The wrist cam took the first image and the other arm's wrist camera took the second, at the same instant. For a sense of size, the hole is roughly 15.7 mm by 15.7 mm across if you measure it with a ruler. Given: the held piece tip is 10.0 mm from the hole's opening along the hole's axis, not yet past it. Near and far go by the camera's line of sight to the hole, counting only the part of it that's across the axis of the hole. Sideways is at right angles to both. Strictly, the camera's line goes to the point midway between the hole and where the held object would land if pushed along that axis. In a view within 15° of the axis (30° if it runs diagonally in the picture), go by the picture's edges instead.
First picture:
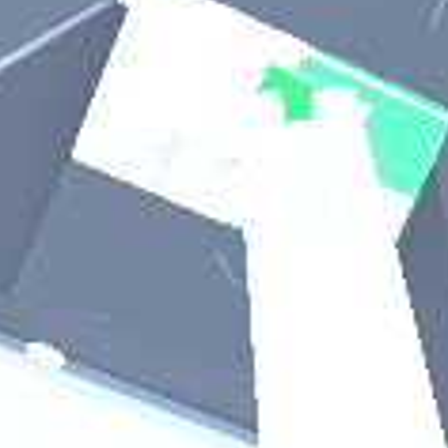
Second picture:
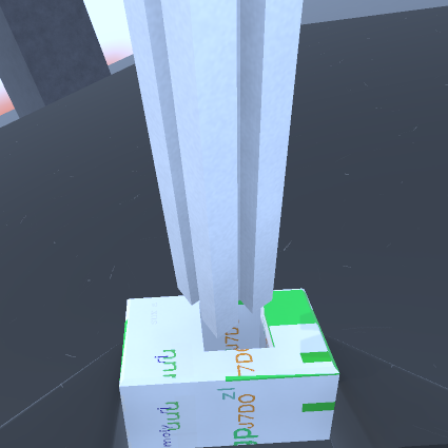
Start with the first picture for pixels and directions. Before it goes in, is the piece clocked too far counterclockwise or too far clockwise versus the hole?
counterclockwise
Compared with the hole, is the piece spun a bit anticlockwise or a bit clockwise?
anticlockwise
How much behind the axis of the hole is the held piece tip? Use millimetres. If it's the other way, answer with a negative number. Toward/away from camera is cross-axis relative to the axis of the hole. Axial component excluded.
-3
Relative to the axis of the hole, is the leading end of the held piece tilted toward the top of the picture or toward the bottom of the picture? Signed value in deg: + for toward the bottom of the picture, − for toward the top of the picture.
-20
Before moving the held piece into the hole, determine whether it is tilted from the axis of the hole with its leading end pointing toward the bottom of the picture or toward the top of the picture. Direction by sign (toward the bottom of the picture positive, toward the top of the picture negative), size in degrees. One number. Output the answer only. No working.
-20
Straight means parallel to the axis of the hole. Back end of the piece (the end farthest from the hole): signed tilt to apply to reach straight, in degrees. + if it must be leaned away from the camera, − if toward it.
3°
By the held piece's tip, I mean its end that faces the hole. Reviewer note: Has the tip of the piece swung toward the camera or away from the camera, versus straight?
The tip has swung 3° away from the camera.
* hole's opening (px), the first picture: (297, 135)
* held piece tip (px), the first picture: (298, 144)
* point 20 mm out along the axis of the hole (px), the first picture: (341, 156)
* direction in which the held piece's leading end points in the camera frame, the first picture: [-0.02, -0.36, 0.93]
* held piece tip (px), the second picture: (223, 293)
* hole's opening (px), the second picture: (234, 323)
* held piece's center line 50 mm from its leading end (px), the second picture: (215, 120)
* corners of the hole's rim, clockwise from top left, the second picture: (198, 302), (261, 299), (275, 347), (204, 351)
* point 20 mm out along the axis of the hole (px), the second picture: (235, 254)
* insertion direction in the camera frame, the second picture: [0.05, 0.89, 0.46]
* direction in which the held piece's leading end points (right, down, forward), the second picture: [0.10, 0.68, 0.73]
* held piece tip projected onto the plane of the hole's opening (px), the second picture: (224, 327)
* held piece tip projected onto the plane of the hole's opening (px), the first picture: (277, 134)
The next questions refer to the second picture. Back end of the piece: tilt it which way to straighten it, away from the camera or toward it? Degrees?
Away from the camera, 20°
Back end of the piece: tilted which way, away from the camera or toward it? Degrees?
Toward the camera, 20°
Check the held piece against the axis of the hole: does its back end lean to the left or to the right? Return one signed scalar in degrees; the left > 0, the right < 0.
1
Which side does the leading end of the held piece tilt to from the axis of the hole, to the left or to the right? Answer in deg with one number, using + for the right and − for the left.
1
